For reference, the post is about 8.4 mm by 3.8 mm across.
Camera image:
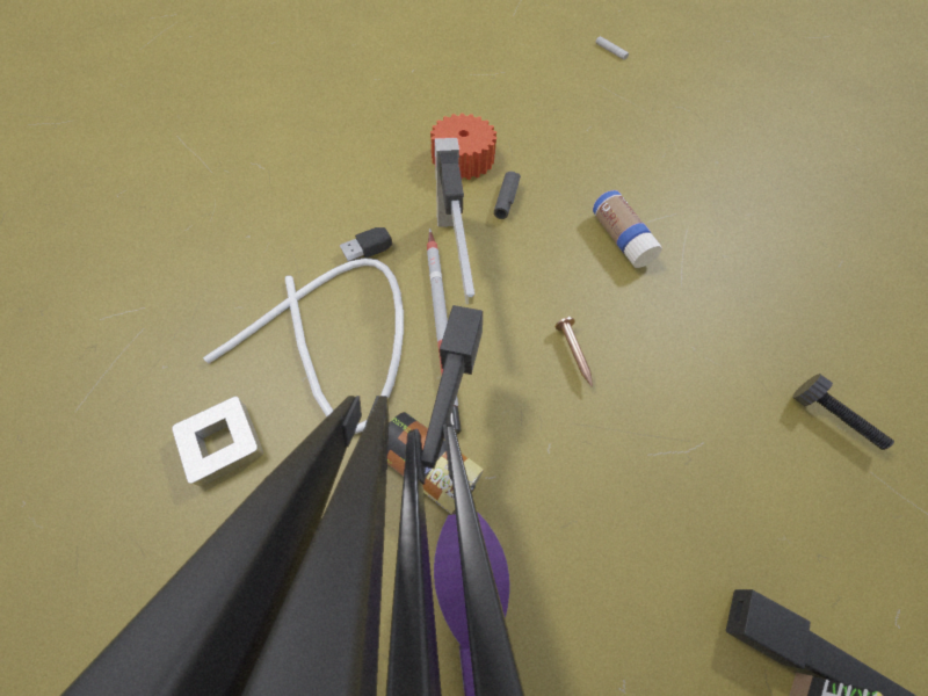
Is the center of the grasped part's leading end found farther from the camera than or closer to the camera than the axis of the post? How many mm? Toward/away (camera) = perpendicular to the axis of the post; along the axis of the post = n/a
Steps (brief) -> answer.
Leading end at (468, 318), post at (470, 300)
Gap along the axis ≈ 11.1 mm
Pushed straight on, it lands at (465, 300)
Its miss has a component of 1.1 px closer to the camera
Scale that way ≈ 1.15 px/mm
Offset = 1.1 / 1.15 = 1.0 mm
So: closer, 1.0 mm
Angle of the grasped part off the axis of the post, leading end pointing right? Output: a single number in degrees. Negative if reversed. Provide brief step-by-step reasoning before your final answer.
Leading end at (468, 318)
50 mm back along its center line: (441, 413)
If it were straight, that would be at (483, 416)
The difference has a component of 40.3 px left
At about 2.32 px/mm, that's 40.3 / 2.32 = 17.4 mm
Its tail end leans asin(17.4 / 50) = 20° that way, so its leading end points right
So: 20
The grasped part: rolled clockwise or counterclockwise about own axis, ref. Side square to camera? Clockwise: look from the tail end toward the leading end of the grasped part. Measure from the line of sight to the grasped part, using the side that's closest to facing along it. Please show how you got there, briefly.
Across its leading end, its midline runs from (453, 316) to (483, 321)
Square to the camera, that would run from (453, 314) to (482, 323)
So it's rolled about 10° counterclockwise
So: counterclockwise
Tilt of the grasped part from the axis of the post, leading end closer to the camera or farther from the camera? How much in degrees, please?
farther, 3 deg
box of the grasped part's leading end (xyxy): [452, 304, 483, 332]
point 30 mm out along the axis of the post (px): (479, 353)
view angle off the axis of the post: 55 deg
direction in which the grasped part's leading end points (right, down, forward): [0.23, -0.84, 0.49]
